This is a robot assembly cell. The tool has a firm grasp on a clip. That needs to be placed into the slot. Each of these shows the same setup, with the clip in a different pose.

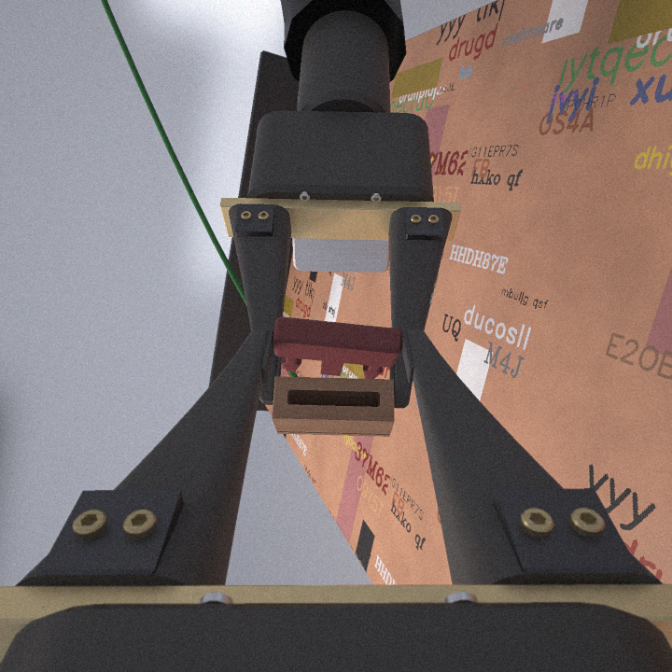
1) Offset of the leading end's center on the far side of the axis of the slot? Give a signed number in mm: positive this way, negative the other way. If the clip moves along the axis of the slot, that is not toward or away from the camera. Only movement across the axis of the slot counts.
3.9
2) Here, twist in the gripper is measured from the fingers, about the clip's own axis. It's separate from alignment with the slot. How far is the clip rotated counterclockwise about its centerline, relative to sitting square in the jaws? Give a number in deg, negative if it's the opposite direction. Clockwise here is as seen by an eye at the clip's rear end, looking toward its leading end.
-4
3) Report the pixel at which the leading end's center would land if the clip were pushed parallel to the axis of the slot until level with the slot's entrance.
(331, 388)

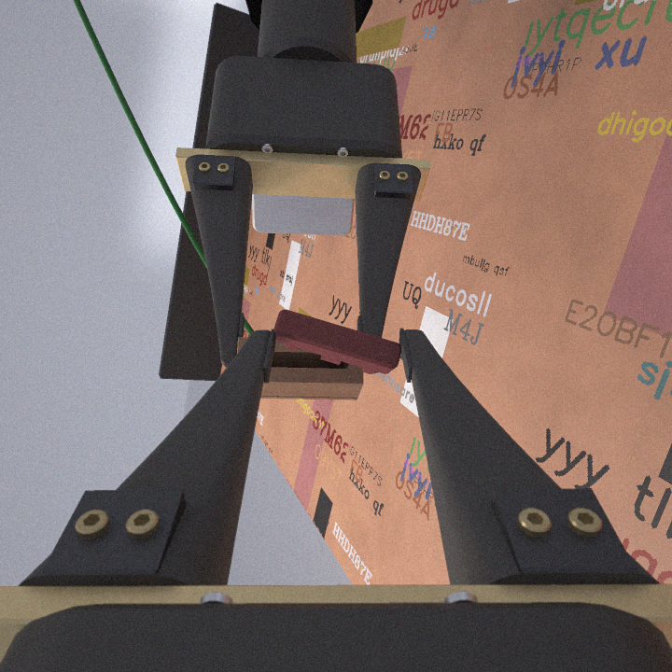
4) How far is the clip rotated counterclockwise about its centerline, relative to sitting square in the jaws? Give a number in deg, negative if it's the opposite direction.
-16
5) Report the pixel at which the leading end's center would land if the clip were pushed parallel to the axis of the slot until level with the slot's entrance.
(330, 361)
